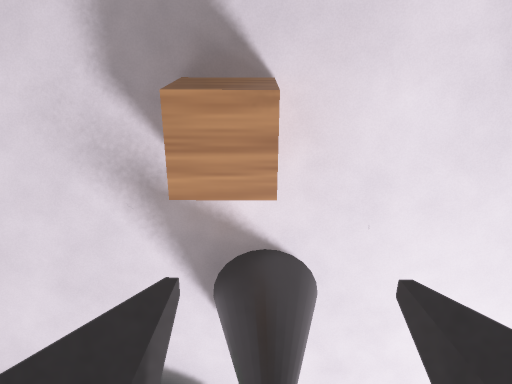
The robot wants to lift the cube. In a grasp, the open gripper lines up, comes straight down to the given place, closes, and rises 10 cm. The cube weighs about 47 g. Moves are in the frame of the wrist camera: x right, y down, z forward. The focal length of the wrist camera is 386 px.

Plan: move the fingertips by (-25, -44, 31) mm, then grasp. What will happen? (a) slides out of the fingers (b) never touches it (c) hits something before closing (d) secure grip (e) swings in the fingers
b

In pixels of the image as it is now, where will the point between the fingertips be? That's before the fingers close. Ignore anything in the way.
(214, 147)

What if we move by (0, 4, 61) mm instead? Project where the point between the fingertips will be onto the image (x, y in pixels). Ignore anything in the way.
(276, 263)

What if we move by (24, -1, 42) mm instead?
(339, 258)

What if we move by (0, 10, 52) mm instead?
(278, 280)
